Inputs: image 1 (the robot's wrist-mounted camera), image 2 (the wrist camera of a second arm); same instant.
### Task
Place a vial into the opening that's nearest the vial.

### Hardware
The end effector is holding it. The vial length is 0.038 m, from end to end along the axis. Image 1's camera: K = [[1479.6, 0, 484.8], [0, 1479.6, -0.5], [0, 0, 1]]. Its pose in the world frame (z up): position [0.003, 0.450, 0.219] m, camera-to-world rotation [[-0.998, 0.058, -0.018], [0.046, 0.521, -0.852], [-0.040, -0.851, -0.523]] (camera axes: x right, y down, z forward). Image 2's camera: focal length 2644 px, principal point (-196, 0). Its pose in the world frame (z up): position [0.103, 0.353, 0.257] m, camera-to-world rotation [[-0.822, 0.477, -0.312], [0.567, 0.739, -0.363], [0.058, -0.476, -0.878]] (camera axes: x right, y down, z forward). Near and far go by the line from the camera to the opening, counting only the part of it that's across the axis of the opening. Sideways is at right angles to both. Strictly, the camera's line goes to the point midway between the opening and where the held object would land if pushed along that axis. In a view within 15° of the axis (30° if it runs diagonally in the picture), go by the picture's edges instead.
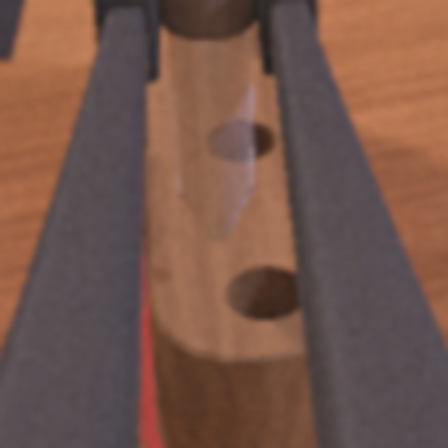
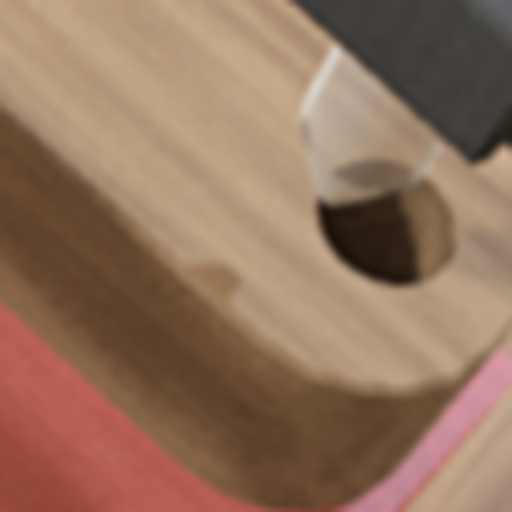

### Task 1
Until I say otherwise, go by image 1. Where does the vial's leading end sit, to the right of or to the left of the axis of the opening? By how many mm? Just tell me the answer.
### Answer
5.3 mm left

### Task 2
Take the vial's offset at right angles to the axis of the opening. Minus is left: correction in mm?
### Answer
5.3 mm

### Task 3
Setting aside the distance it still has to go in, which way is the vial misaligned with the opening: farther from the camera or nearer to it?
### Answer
Farther

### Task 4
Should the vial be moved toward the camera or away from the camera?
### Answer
toward the camera
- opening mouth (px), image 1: (267, 292)
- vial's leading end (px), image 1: (218, 236)
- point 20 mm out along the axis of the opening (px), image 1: (267, 148)
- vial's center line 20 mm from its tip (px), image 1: (211, 87)
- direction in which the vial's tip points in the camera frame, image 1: [-0.05, 0.86, 0.50]
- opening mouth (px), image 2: (386, 221)
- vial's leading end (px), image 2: (332, 189)
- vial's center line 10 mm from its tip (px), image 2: (382, 108)
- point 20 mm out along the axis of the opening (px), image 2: (497, 57)
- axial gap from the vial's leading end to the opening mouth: 6.2 mm
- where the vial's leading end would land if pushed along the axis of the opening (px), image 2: (302, 237)
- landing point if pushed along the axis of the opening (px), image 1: (219, 279)
